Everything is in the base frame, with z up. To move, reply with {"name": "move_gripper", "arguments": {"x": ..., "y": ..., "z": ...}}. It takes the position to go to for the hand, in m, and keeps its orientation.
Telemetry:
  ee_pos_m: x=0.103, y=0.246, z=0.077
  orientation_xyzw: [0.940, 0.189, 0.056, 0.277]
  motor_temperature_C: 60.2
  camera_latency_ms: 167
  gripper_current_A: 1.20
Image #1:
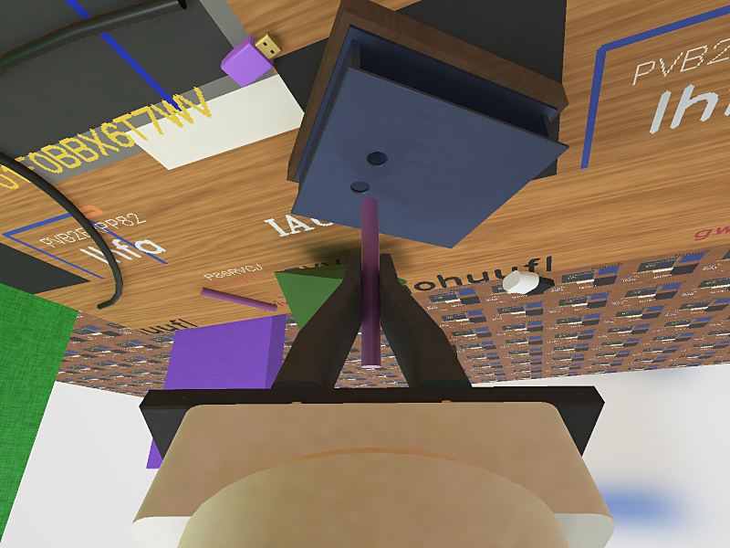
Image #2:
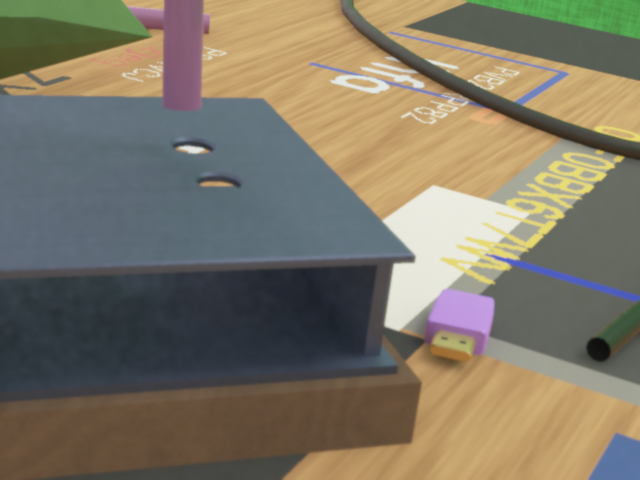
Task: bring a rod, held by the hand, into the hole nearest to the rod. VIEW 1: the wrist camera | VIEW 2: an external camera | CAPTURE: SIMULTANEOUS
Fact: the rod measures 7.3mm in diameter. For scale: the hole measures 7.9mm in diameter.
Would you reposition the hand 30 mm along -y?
{"name": "move_gripper", "arguments": {"x": 0.103, "y": 0.216, "z": 0.077}}
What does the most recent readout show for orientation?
[0.940, 0.189, 0.056, 0.277]
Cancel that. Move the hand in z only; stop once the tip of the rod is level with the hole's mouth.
{"name": "move_gripper", "arguments": {"x": 0.103, "y": 0.246, "z": 0.068}}
